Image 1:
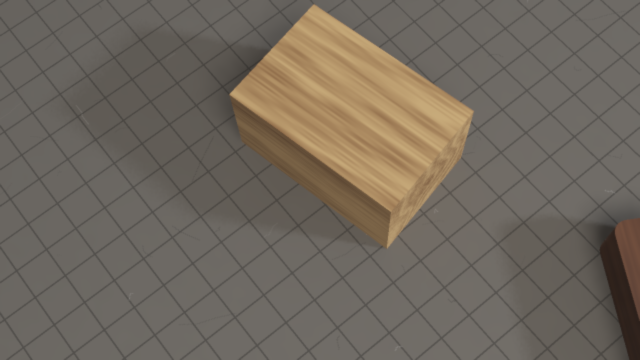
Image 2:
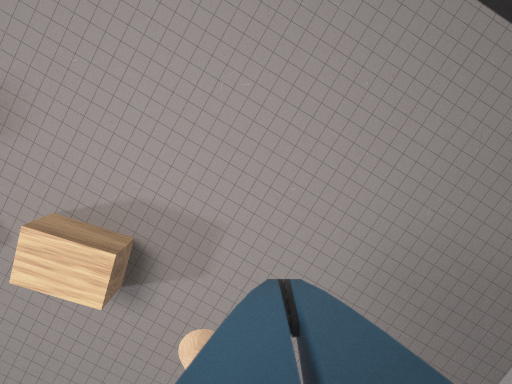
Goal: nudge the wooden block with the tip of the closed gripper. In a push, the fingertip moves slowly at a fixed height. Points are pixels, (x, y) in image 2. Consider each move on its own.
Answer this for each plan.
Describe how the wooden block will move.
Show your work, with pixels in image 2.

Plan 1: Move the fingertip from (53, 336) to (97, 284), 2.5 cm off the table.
Center of mass: (75, 259)
Looking along the push, its line passes 2.5 cm right of the center of mass.
Pushing on the right turns it counterclockwise.
Answer: It slides, and turns counterclockwise by about 25° (seen from above).

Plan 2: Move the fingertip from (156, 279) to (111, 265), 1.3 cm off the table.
Center of mass: (75, 259)
The line of the push goes through the center of mass.
That leaves almost no lever to turn it.
Answer: It slides along with almost no turn.

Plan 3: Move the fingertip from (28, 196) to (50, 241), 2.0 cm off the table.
Center of mass: (75, 259)
Looking along the push, its line passes 1.2 cm right of the center of mass.
Pushing on the right turns it counterclockwise.
Answer: It slides, and turns counterclockwise by about 15° (seen from above).

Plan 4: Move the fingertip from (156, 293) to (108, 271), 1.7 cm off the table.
Center of mass: (75, 259)
The line of the push goes through the center of mass.
That leaves almost no lever to turn it.
Answer: It slides along with almost no turn.

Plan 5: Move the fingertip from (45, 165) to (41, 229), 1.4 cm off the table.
Center of mass: (75, 259)
Looking along the push, its line passes 3.1 cm right of the center of mass.
Pushing on the right turns it counterclockwise.
Answer: It slides, and turns counterclockwise by about 15° (seen from above).

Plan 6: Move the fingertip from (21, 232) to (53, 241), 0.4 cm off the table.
Center of mass: (75, 259)
Looking along the push, its line passes 0.1 cm left of the center of mass.
That leaves almost no lever to turn it.
Answer: It slides along with almost no turn.
